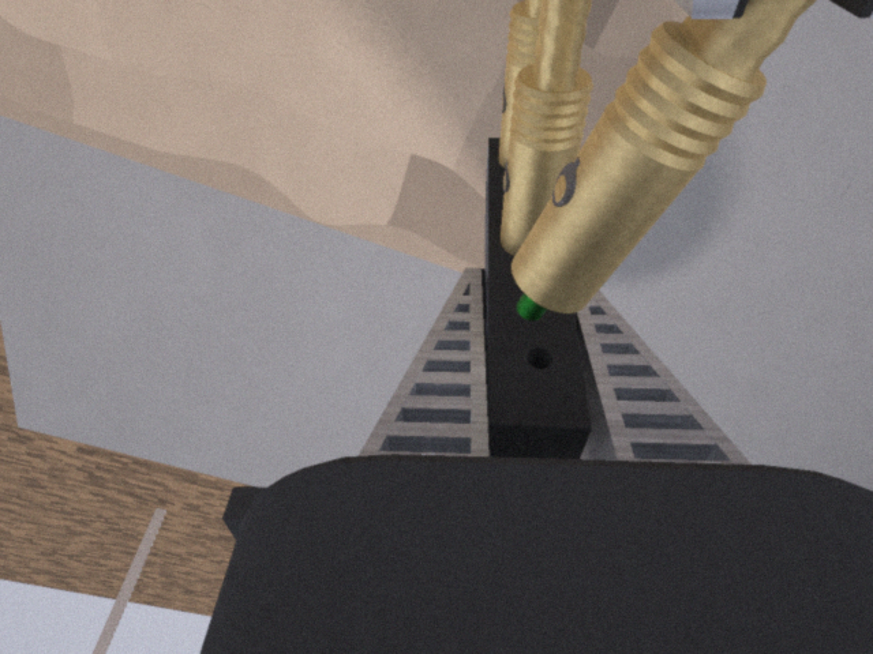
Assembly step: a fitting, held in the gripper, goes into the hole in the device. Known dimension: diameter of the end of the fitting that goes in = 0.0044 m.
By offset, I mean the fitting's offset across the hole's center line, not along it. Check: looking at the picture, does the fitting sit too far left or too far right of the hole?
Too far left

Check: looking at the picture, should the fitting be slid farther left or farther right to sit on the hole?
Farther right

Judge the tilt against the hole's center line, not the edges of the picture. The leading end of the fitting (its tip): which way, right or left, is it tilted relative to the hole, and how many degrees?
Left, 20°
